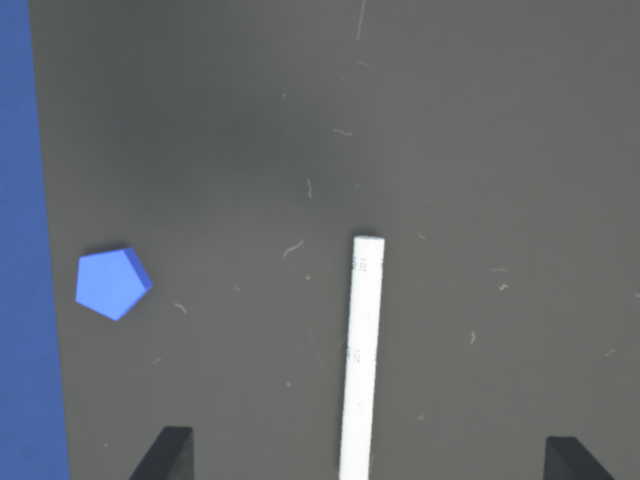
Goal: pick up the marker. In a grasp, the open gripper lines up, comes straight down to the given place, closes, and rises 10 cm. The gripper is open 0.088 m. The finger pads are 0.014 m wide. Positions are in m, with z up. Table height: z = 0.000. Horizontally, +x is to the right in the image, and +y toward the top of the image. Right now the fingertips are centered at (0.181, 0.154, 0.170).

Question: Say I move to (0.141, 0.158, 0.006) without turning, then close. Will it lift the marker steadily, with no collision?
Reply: No

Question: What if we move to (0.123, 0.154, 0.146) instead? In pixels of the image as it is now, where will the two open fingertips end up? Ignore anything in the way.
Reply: (25, 412) and (315, 419)

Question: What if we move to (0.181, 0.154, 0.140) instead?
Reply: (219, 405) and (504, 413)
